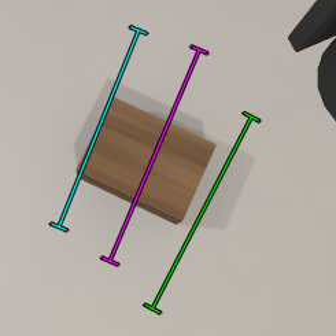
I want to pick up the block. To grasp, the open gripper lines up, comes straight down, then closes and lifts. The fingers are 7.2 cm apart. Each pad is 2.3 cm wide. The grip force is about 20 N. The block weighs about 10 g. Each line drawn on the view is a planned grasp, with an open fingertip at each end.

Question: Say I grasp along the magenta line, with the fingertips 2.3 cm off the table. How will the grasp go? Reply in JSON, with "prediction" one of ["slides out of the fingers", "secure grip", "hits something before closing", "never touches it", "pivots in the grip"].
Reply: {"prediction": "never touches it"}
